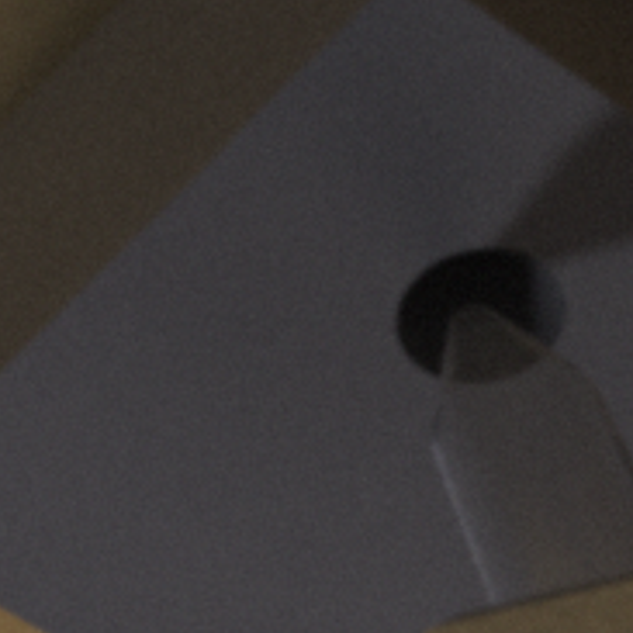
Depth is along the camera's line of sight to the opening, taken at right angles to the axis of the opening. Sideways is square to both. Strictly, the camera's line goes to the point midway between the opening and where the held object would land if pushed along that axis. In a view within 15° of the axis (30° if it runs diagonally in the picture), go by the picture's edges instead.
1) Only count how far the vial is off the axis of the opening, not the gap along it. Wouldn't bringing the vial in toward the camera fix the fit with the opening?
No
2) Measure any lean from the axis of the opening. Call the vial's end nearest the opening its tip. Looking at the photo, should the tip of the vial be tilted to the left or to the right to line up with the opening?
To the right.
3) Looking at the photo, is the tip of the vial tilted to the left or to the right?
To the left.
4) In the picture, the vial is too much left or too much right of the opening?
Too much left
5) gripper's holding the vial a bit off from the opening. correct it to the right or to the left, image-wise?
to the right
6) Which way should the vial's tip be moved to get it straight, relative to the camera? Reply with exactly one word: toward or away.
toward
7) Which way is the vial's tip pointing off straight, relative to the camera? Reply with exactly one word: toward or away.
away
